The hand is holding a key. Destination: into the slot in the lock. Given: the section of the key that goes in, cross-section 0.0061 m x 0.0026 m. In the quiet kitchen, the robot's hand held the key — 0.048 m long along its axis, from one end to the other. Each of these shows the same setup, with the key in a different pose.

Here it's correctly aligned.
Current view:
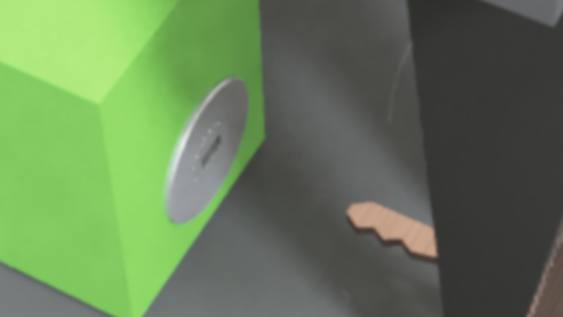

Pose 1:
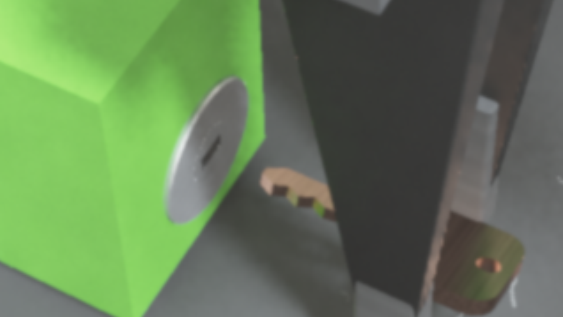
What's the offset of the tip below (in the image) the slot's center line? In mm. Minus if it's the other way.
0
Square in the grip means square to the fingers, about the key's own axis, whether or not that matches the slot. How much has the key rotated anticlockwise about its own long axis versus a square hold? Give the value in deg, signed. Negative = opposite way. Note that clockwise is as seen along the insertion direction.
-22.0
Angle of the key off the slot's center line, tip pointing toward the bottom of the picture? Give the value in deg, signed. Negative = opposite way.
0.0
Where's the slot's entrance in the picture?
(210, 152)

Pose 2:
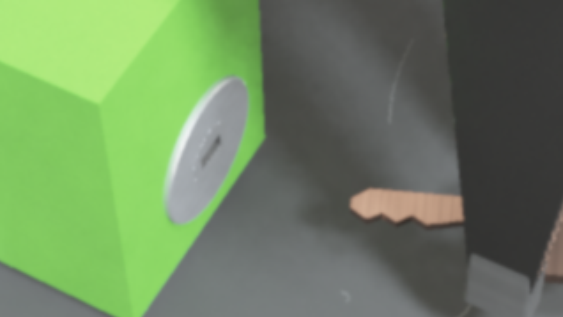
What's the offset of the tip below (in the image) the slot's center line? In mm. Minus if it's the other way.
-1
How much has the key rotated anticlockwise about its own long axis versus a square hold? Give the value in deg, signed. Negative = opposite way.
8.9
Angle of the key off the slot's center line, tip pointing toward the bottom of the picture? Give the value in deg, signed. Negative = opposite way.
18.5
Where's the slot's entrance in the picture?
(210, 152)

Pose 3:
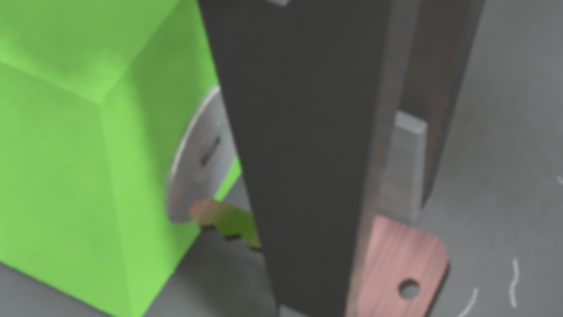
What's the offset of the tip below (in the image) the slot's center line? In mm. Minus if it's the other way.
11
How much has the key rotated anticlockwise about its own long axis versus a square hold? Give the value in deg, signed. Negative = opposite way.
15.4
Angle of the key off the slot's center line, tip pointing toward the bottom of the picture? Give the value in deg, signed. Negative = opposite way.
3.2
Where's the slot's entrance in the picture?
(210, 152)

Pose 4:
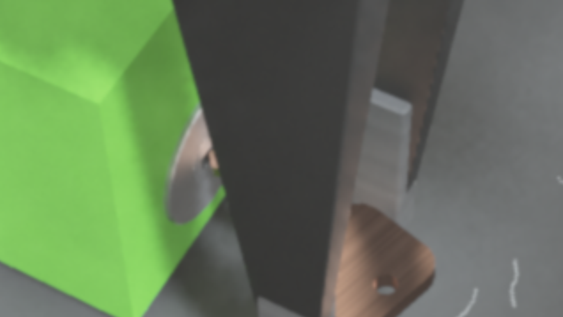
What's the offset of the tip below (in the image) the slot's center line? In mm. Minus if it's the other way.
0
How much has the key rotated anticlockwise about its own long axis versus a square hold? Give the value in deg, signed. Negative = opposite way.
-0.6
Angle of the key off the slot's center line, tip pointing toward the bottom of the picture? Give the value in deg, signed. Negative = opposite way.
-12.5
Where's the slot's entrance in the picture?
(210, 152)

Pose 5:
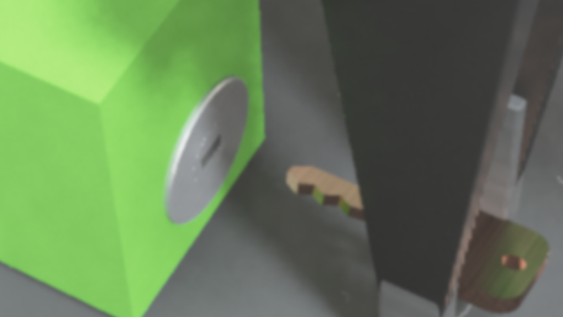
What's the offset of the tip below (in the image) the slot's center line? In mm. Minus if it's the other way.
-2
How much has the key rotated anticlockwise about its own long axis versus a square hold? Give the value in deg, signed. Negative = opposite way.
-19.8
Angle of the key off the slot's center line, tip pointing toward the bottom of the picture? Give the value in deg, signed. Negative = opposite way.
0.0
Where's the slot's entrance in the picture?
(210, 152)

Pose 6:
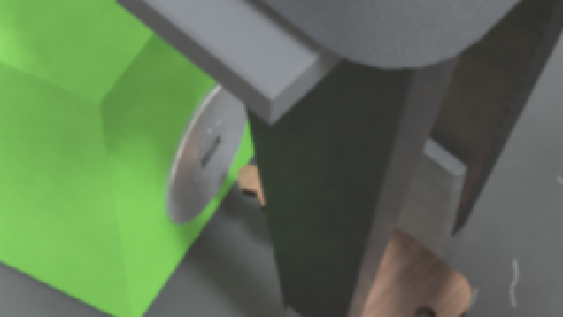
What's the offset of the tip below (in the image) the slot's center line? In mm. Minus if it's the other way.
1
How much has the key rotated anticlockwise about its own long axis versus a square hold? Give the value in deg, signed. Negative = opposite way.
0.0
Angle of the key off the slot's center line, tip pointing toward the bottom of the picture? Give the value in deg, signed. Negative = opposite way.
-14.6
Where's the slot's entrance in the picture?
(210, 152)

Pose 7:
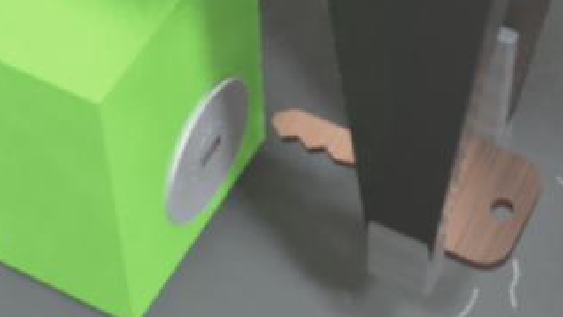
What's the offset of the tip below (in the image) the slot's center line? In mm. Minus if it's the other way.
-10
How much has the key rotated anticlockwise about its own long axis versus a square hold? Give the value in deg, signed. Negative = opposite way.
11.7
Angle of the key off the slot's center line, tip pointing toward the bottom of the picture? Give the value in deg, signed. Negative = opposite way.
0.6
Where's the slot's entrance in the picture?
(210, 152)
